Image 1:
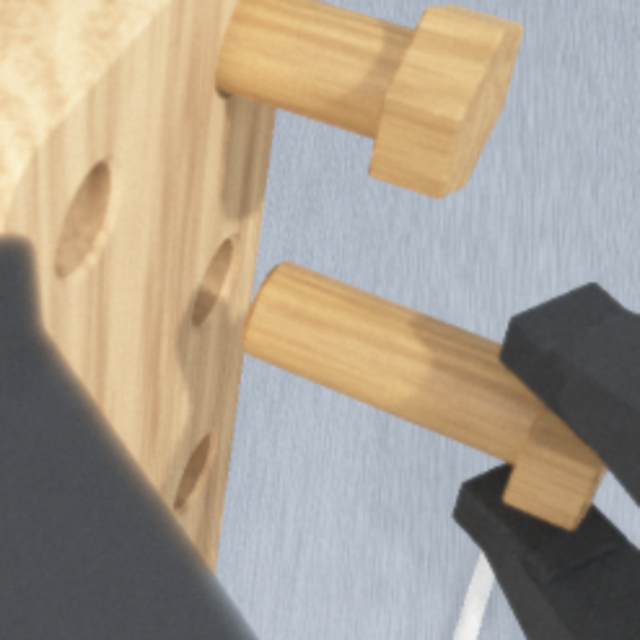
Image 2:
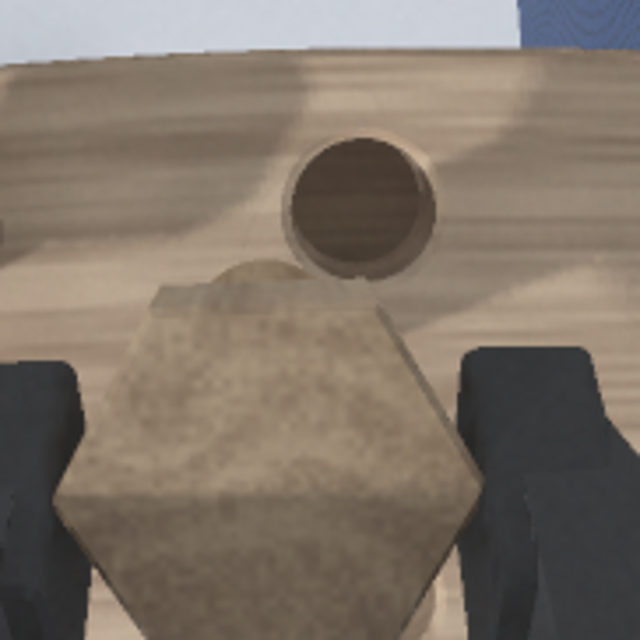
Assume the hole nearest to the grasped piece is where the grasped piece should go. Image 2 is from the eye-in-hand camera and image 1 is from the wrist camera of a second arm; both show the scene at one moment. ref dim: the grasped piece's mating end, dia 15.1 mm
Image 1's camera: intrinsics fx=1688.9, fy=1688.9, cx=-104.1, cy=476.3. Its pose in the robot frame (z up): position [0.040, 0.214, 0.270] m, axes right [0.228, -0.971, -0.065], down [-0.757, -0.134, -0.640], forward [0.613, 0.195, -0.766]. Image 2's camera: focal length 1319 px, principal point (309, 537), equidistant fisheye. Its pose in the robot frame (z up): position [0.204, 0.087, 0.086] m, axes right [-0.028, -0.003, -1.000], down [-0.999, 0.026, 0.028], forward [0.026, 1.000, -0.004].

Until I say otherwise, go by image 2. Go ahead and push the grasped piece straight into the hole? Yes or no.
No. Move the grasped piece 10 mm right and 11 mm up in the image. Then push it straight in.
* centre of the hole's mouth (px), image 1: (216, 284)
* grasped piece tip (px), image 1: (262, 305)
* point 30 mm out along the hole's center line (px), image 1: (394, 351)
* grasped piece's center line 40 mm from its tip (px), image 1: (522, 410)
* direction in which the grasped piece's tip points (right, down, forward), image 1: [-0.83, -0.41, 0.38]
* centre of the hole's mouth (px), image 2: (364, 211)
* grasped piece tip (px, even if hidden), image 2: (265, 335)
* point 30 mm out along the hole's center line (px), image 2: (383, 240)
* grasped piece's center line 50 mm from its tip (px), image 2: (269, 482)
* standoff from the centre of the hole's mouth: 12 mm
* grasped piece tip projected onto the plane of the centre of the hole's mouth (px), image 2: (268, 315)
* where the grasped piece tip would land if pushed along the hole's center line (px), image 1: (190, 278)
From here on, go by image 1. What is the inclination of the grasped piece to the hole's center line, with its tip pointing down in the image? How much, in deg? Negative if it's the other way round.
-1
